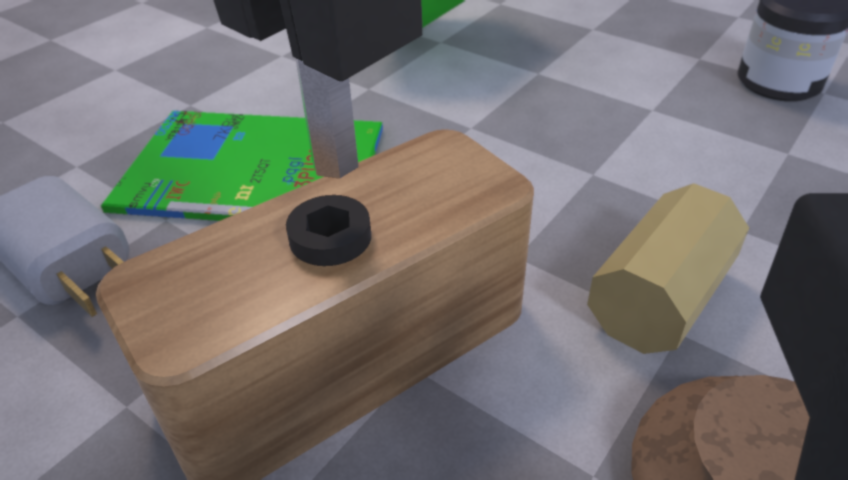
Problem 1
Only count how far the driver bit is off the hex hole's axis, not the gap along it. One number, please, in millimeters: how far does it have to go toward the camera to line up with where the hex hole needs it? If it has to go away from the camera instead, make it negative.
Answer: +1.4 mm
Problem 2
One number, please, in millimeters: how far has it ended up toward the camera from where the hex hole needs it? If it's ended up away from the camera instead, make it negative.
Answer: -1.4 mm
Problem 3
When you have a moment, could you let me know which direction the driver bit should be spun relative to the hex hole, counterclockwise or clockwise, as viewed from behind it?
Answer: Clockwise
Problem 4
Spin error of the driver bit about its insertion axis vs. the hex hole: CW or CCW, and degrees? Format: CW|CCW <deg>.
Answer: CCW 11
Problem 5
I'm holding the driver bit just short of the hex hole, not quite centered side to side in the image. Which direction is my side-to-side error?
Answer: Rightward.
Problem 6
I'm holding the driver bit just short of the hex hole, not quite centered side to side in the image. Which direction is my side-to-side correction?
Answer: Leftward.
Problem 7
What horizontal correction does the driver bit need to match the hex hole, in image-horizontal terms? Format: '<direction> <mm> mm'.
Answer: left 3.1 mm
